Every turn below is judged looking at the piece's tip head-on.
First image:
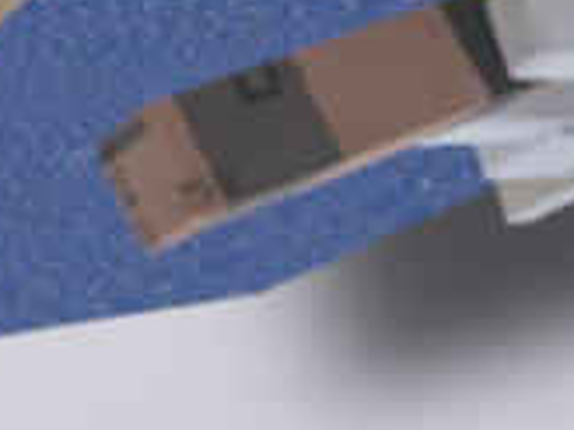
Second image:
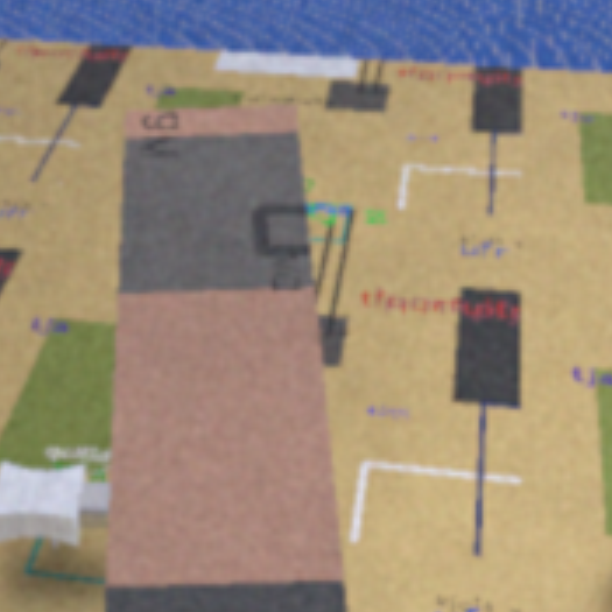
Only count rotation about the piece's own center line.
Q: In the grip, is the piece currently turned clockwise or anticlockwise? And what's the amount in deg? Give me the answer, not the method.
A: clockwise, 1 degree
